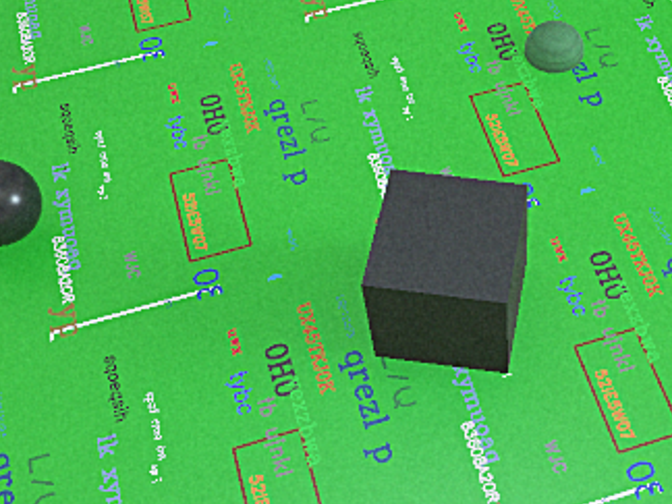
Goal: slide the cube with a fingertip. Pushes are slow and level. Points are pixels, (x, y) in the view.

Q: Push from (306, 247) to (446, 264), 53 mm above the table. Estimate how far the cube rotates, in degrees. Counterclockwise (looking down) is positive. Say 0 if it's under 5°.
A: 26

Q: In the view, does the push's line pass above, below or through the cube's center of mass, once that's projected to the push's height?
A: Below it

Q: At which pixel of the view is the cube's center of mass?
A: (449, 272)
